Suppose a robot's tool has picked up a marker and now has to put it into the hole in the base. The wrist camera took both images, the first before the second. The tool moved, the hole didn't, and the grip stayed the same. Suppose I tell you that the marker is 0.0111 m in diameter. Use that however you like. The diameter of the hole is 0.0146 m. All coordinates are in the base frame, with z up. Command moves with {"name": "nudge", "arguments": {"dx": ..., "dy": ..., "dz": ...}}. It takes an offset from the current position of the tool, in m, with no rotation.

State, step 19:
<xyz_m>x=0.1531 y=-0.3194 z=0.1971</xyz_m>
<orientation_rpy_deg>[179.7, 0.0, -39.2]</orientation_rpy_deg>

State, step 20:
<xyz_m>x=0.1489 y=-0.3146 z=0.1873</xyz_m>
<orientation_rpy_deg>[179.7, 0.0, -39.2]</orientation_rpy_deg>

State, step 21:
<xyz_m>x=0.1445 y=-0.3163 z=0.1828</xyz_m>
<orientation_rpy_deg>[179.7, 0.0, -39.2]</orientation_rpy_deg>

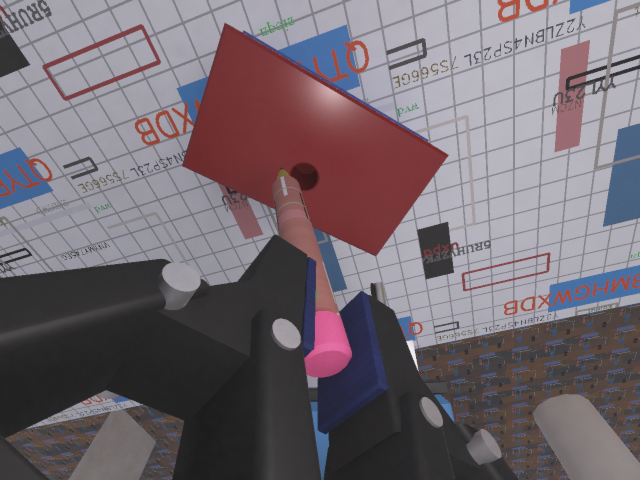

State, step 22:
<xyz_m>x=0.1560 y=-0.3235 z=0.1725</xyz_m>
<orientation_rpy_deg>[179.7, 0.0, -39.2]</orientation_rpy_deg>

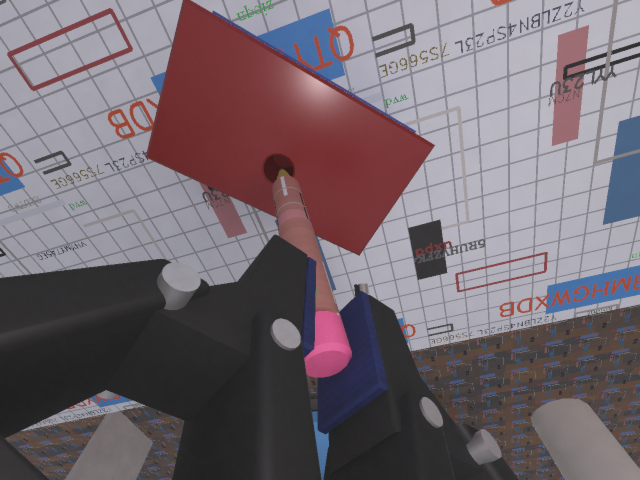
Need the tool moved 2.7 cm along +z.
{"name": "nudge", "arguments": {"dx": 0.0000, "dy": 0.0000, "dz": 0.0270}}
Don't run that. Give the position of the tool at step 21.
x=0.1445 y=-0.3163 z=0.1828
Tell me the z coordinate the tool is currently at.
0.1725 m
